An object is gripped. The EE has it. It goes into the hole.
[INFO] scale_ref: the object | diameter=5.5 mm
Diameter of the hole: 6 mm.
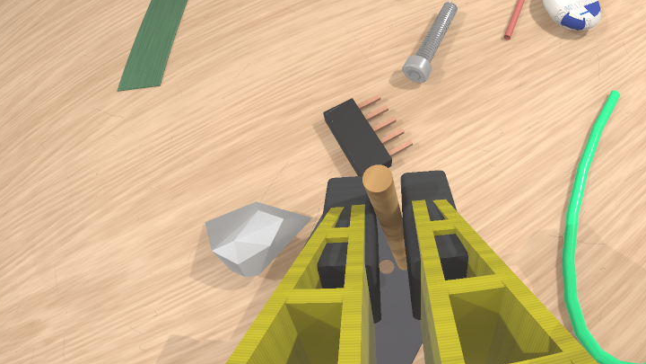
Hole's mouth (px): (386, 266)
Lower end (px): (404, 263)
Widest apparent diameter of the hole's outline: 16 px
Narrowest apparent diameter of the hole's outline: 15 px
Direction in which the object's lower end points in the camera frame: [0.10, 0.52, 0.85]
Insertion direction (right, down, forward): [-0.03, 0.45, 0.89]
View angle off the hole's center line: 7°
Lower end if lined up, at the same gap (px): (387, 262)
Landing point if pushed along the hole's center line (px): (403, 266)
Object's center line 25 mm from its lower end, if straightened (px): (410, 251)
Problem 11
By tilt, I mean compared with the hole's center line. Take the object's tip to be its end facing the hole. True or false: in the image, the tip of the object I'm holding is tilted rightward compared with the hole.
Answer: True
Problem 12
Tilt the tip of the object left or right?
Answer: Left
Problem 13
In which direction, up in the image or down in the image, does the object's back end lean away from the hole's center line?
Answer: Up
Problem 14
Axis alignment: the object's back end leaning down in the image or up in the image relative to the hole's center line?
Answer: Up
